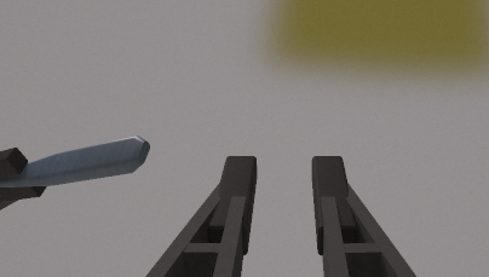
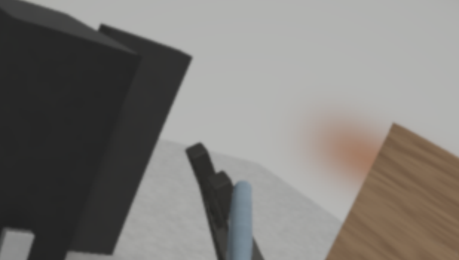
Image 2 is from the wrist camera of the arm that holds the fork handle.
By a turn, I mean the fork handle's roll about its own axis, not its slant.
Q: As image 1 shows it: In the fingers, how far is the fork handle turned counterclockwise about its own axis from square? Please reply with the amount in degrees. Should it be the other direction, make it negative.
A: +9
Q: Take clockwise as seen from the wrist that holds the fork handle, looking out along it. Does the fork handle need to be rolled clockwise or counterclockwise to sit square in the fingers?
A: Counterclockwise
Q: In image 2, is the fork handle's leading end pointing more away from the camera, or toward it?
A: Away
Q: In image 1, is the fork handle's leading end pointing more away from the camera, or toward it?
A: Toward
